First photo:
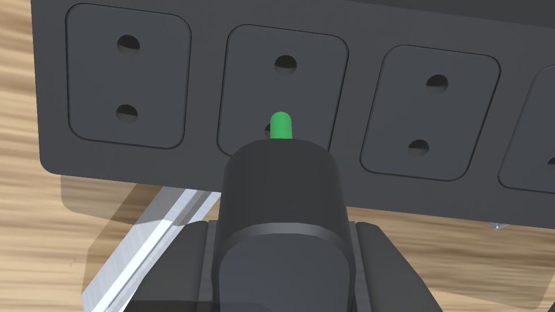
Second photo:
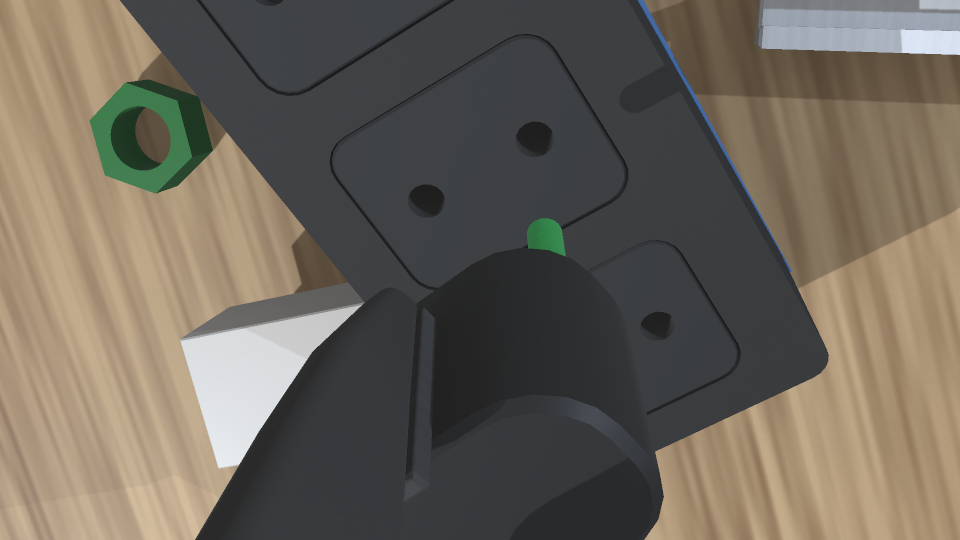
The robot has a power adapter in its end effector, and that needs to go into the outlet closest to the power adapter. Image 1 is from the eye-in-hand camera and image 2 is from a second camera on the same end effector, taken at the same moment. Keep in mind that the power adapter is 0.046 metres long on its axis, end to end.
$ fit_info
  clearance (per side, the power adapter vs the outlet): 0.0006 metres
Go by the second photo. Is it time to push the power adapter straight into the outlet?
Not yet. Roll the power adapter 7° clockwise, as seen from its tail end. Then guide it straight in.
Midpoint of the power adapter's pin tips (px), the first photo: (279, 158)
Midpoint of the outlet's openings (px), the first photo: (280, 99)
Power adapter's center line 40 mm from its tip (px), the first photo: (282, 283)
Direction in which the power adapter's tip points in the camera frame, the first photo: [-0.01, -0.51, 0.86]
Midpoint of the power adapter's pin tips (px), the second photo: (484, 273)
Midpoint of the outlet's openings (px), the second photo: (479, 170)
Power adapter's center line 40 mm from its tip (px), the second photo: (489, 490)
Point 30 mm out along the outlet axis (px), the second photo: (481, 275)
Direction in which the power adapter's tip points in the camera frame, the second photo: [-0.01, -0.51, 0.86]
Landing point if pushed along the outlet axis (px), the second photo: (482, 172)
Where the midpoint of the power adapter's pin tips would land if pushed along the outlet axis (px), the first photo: (278, 99)
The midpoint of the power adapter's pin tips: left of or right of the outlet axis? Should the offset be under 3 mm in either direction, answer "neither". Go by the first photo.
neither
